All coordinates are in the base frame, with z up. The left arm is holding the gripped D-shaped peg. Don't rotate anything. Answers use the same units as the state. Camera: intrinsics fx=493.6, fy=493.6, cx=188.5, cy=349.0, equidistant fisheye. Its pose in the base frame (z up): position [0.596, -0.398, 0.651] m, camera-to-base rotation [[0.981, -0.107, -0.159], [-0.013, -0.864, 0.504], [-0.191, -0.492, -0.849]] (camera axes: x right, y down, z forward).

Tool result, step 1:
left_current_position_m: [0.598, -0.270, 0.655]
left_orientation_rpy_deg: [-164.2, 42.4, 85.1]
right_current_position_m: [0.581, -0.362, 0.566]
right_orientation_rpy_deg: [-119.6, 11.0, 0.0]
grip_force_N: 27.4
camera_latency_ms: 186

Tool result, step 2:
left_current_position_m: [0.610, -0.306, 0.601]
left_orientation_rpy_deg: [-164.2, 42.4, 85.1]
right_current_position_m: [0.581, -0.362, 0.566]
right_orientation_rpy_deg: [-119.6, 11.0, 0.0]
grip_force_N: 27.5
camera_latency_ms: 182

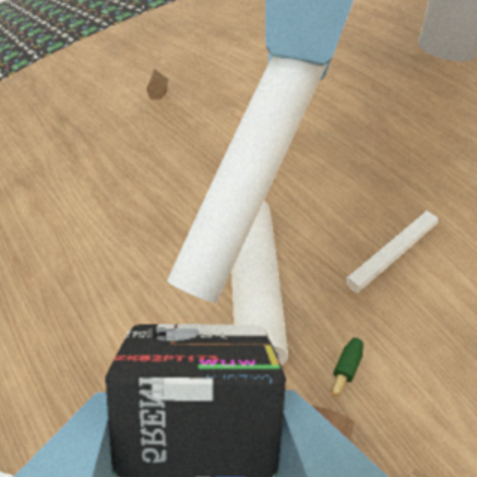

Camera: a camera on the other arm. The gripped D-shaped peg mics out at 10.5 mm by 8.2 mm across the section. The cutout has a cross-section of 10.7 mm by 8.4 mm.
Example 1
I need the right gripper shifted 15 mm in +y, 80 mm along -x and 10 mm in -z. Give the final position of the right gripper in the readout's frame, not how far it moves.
[0.501, -0.347, 0.556]

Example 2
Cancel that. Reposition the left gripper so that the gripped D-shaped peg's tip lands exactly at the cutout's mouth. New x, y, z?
[0.605, -0.311, 0.596]

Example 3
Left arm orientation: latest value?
[-164.2, 42.4, 85.1]
